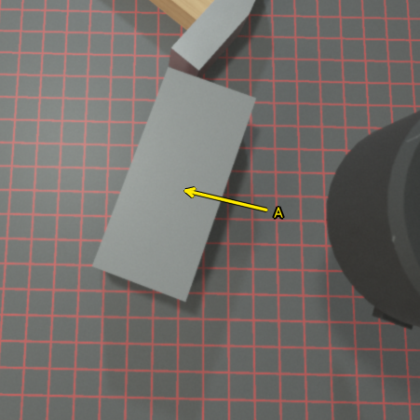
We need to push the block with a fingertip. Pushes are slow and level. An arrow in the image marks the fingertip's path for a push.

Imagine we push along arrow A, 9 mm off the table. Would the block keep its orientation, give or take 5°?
Yes

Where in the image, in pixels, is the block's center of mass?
(173, 184)

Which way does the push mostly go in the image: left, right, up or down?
left
